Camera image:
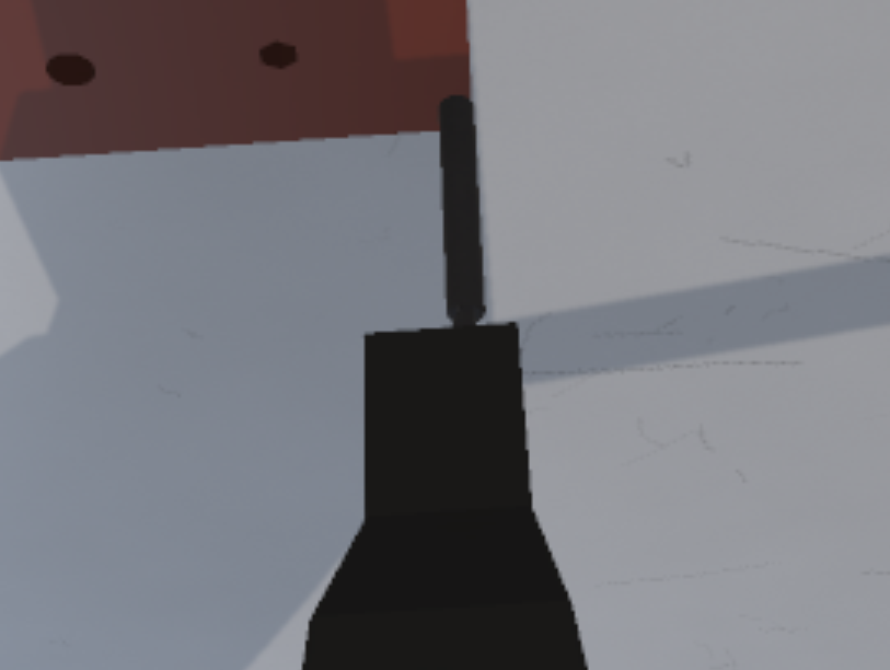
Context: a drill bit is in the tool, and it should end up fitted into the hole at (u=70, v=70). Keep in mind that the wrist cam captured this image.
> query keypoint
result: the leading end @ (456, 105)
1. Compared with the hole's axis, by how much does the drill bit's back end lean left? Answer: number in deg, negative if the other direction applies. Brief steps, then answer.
Leading end at (456, 105)
20 mm back along its center line: (464, 280)
If it were straight, that would be at (468, 294)
The difference has a component of 5.9 px left
At about 12.21 px/mm, that's 5.9 / 12.21 = 0.5 mm
Its back end leans asin(0.5 / 20) = 1° that way, so its leading end points right
Answer: 1
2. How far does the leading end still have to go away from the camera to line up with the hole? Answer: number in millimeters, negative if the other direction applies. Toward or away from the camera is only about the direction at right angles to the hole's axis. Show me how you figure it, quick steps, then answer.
Leading end at (456, 105), hole at (70, 70)
Gap along the axis ≈ 1.4 mm
Pushed straight in, it lands at (455, 92)
Its miss has a component of 13.6 px away from the camera
Scale that way ≈ 7.58 px/mm
Offset = 13.6 / 7.58 = 1.8 mm
Answer: -1.8
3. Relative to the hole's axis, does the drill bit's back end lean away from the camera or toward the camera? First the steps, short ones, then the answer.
Leading end at (456, 105)
20 mm back along its center line: (464, 280)
If it were straight, that would be at (468, 294)
The difference has a component of 12.9 px toward the camera
At about 7.0 px/mm, that's 12.9 / 7.0 = 1.8 mm
Its back end leans asin(1.8 / 20) = 5° that way, so its leading end points away from the camera
Answer: toward
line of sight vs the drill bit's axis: 45°
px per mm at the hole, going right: 11.7
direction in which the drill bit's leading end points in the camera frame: [-0.01, -0.80, 0.60]
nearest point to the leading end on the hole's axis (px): (69, 82)
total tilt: 5°
